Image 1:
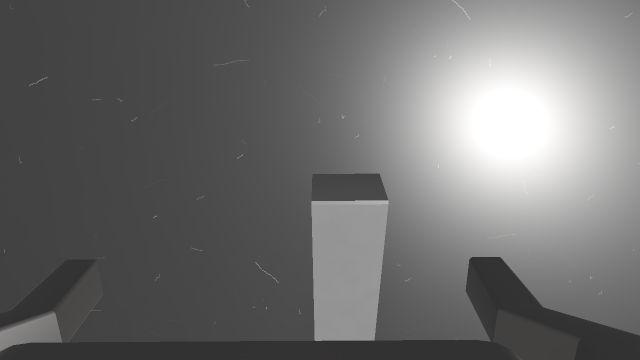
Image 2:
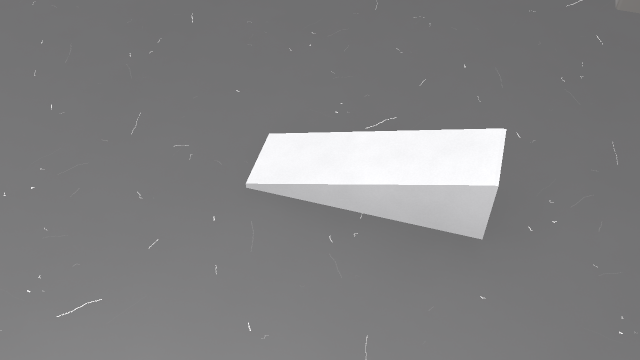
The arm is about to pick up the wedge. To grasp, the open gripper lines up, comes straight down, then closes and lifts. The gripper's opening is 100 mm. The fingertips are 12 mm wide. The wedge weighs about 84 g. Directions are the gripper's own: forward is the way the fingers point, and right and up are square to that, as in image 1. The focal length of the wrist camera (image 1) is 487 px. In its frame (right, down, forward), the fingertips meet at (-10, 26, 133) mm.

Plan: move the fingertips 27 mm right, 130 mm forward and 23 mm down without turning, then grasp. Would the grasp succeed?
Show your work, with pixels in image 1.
Open fingertips: (257, 181) and (443, 180)
Their height above the table: 12 mm
Way in: clear.
The fingers overlap it by 26 mm from their tips.
Width at the pads: 37 mm
Once gripped, the pads press on it head-on.
Weight: about 84 g
Center of mass: (346, 252), 42 mm horizontally from the middle of where it's gripped
The pads can hold that.
Answer: Yes.
